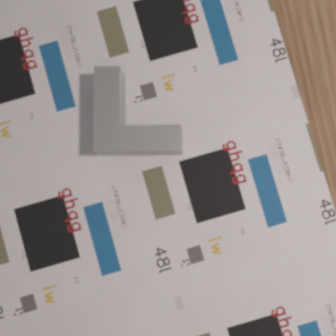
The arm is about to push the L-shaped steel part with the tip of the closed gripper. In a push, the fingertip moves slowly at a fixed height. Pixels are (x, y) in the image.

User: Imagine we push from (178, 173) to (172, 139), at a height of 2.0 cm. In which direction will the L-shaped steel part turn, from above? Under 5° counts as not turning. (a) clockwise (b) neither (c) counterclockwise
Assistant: c
